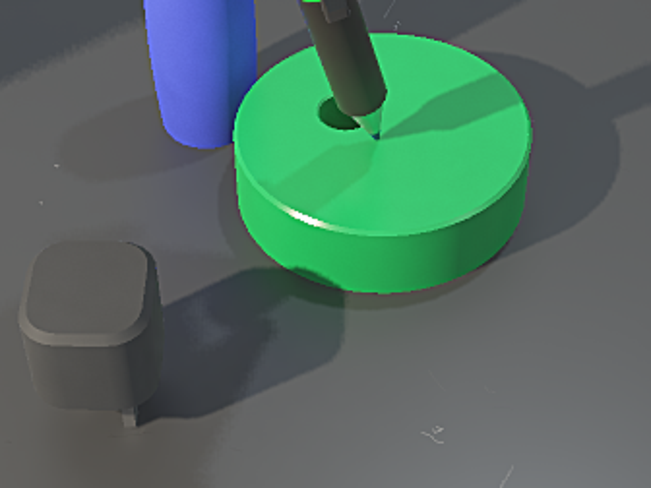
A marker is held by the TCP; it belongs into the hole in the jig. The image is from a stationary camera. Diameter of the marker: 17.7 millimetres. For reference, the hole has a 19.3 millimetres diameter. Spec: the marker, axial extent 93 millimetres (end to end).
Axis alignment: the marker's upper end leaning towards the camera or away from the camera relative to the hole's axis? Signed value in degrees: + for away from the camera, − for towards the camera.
-13

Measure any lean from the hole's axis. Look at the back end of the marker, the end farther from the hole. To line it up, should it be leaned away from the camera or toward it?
Away

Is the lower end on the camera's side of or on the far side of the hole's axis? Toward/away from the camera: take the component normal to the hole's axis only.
camera's side

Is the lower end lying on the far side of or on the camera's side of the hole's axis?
camera's side

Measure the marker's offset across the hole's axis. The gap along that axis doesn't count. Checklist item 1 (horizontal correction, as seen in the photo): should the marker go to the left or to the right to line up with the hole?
Left
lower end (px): (377, 138)
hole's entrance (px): (345, 110)
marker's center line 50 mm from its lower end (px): (345, 50)
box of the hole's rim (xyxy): [318, 92, 372, 128]
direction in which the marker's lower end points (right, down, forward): [0.27, 0.40, 0.88]

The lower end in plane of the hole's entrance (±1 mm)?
yes
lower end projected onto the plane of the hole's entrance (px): (377, 139)
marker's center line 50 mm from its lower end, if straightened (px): (379, 22)
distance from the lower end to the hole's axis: 0.019 m
